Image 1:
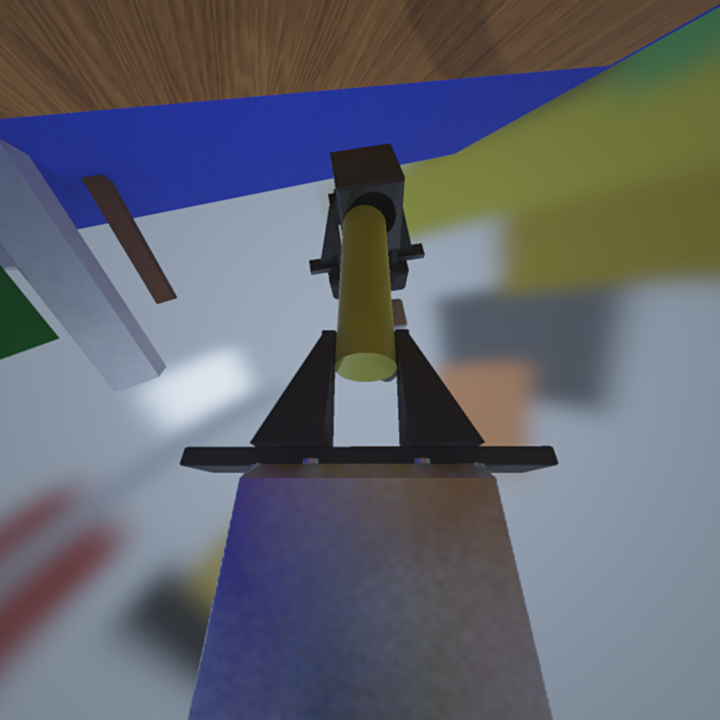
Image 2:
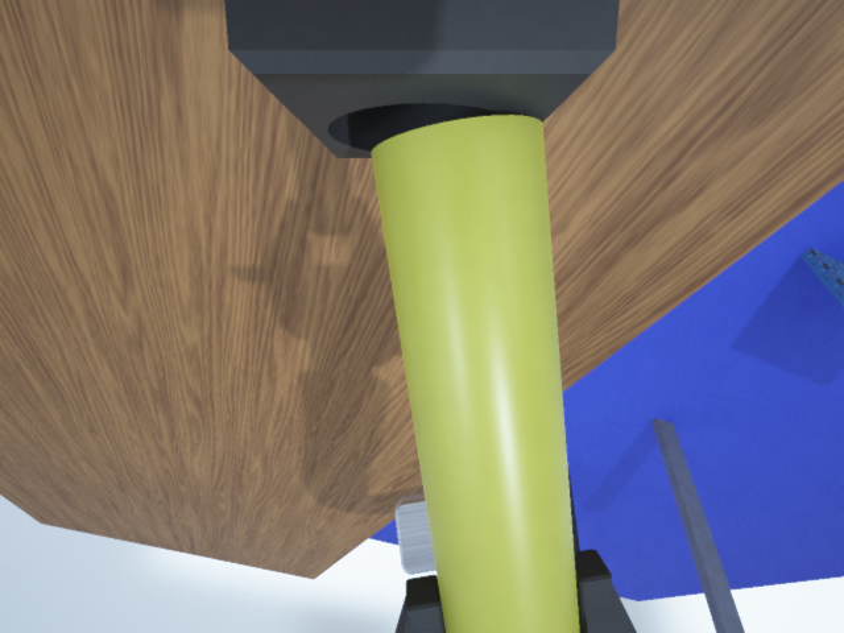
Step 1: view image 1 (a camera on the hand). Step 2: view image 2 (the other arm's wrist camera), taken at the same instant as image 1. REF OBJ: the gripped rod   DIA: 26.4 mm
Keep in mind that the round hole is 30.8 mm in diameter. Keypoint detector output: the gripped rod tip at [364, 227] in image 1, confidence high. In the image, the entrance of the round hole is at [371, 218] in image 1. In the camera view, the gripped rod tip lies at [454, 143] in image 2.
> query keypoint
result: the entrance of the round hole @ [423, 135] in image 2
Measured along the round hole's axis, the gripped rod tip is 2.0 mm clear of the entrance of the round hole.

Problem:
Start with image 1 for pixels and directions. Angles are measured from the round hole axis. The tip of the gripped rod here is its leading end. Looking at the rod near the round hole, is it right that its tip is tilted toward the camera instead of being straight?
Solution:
No
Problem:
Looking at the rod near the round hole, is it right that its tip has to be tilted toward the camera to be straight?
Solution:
Yes
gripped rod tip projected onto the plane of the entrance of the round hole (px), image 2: [455, 129]
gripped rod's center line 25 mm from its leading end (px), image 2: [472, 299]
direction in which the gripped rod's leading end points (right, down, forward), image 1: [0.00, -0.87, 0.49]
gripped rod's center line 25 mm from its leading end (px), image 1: [364, 253]
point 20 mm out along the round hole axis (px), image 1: [377, 239]
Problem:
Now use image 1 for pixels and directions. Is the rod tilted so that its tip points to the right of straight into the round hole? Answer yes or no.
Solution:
yes
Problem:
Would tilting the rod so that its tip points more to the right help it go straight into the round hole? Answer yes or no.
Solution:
no
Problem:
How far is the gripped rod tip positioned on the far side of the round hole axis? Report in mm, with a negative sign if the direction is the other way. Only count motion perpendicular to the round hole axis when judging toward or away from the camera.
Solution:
2
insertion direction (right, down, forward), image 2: [0.00, -0.98, -0.19]
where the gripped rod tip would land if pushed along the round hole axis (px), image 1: [363, 225]
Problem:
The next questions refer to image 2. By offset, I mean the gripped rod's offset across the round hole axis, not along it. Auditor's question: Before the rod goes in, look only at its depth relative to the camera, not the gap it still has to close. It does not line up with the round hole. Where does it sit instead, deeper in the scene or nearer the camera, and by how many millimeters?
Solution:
Nearer the camera, 3 mm
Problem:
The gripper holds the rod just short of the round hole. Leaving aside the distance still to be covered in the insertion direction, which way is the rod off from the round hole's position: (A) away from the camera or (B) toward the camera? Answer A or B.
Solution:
B
